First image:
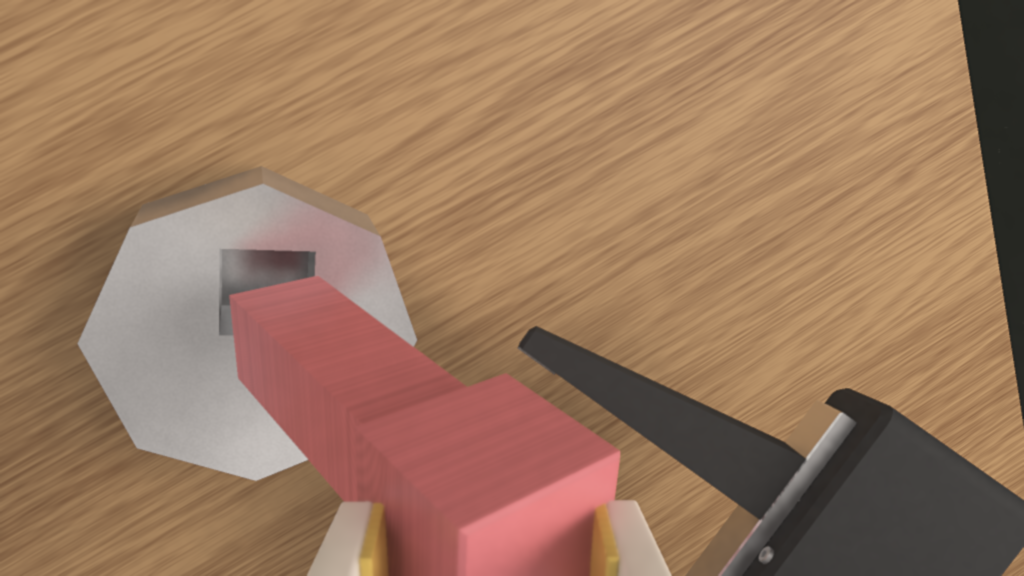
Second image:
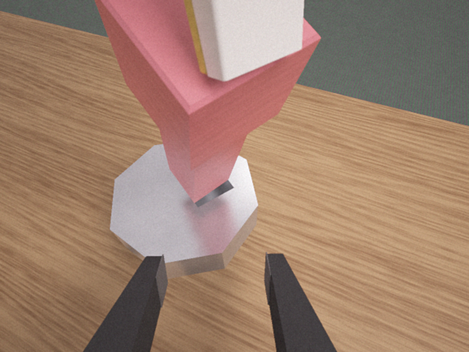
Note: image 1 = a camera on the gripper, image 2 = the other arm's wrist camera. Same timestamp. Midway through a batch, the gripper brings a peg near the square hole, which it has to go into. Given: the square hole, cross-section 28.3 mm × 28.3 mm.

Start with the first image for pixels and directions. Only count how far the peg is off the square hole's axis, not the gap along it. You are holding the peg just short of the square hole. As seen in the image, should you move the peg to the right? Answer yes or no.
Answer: No
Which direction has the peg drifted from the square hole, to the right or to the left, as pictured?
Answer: It has drifted to the right.
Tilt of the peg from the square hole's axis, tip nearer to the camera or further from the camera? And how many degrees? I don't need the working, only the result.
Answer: nearer, 4°
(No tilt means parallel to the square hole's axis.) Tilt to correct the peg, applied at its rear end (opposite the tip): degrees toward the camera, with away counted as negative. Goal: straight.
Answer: 4°
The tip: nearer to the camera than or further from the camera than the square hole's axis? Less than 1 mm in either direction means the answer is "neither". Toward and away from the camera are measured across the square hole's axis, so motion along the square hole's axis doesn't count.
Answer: further
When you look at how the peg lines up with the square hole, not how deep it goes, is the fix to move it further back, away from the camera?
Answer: No
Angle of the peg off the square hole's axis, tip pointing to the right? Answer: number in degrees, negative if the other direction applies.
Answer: -21
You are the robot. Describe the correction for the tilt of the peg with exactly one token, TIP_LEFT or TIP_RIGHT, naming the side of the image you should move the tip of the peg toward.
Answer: TIP_RIGHT
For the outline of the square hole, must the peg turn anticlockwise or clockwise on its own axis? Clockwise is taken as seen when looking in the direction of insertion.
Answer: clockwise
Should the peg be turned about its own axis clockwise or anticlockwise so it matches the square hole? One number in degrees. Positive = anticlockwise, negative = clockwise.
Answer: -6
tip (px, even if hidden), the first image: (276, 324)
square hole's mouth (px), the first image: (267, 293)
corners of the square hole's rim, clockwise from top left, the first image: (219, 248), (315, 251), (312, 334), (218, 335)
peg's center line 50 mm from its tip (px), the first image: (357, 400)
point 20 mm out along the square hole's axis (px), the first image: (269, 316)
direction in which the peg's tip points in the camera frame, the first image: [-0.62, -0.34, 0.71]
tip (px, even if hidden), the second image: (199, 174)
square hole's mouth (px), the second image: (206, 182)
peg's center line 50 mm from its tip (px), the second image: (201, 141)
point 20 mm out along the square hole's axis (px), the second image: (202, 164)
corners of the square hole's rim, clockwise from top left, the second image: (178, 178), (213, 161), (234, 187), (197, 207)
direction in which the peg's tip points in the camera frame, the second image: [-0.14, 0.28, 0.95]
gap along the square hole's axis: 15.5 mm
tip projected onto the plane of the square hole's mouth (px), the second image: (202, 188)
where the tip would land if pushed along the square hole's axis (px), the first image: (275, 306)
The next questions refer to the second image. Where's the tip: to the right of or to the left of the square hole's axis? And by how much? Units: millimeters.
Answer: left, 3.4 mm
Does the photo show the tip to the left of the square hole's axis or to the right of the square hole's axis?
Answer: left
